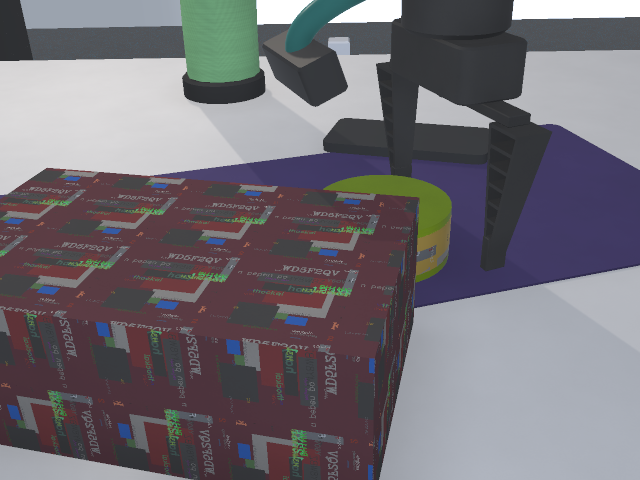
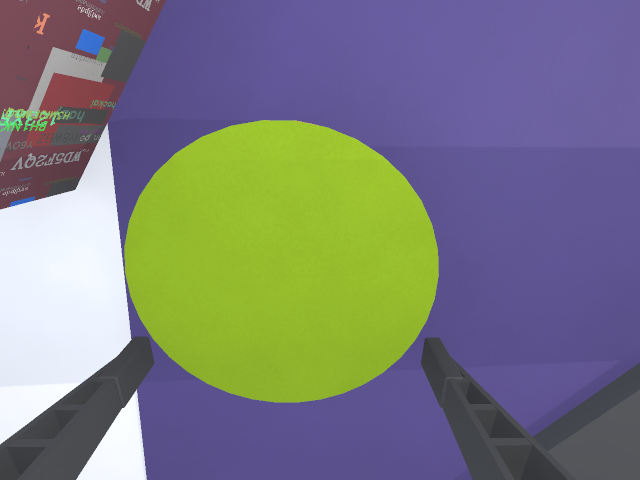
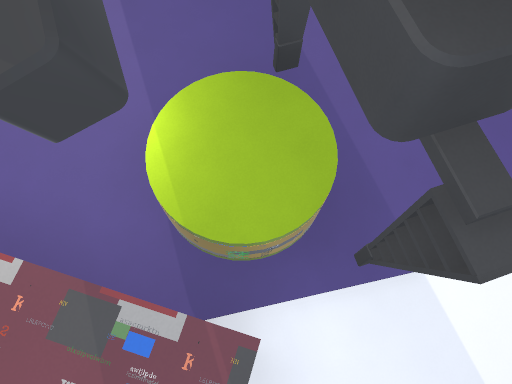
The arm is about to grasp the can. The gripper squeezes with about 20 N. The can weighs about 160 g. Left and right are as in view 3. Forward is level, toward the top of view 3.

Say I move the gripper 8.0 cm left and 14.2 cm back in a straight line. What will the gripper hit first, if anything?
The can
